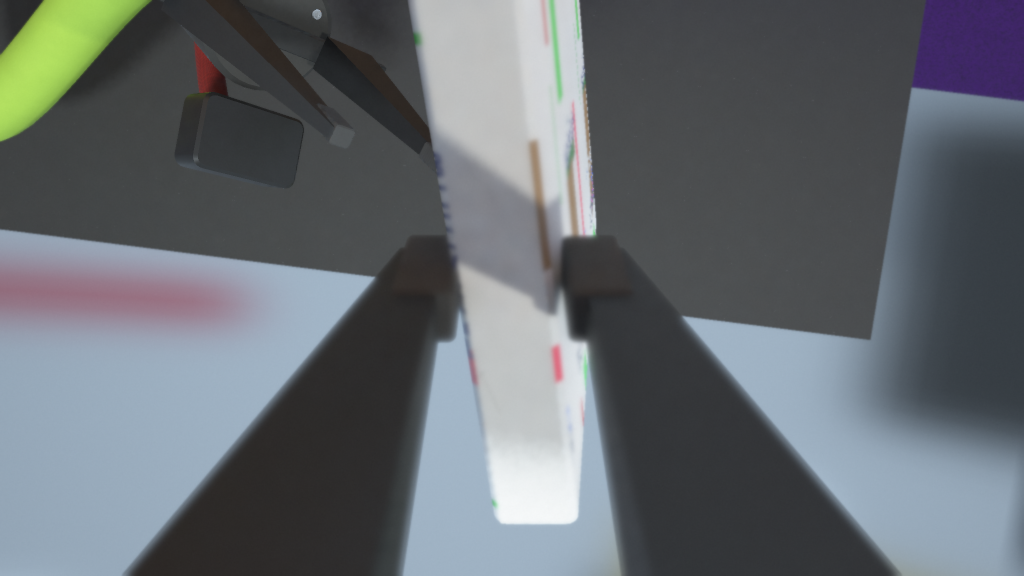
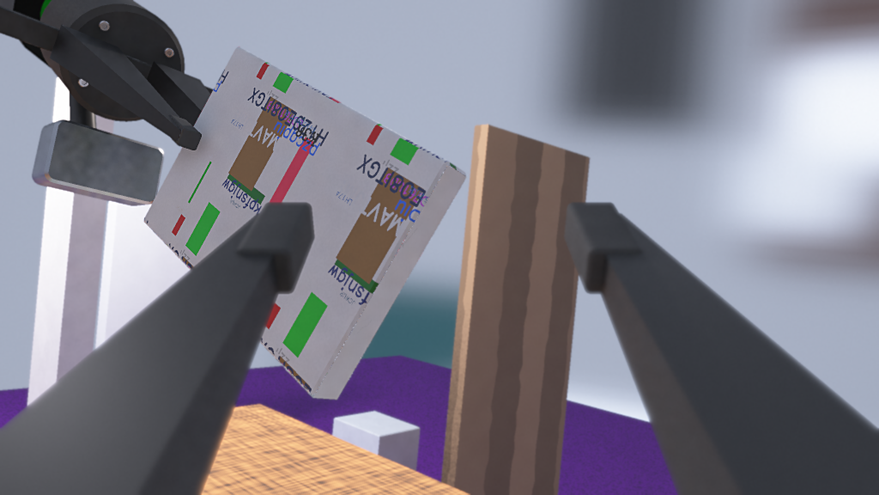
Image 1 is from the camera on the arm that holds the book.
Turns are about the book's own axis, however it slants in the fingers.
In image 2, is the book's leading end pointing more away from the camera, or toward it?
toward

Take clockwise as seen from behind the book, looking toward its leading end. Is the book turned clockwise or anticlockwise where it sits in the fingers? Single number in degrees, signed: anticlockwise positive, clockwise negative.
+6.9

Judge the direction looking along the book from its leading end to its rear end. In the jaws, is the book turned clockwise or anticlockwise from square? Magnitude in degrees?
6.9° clockwise
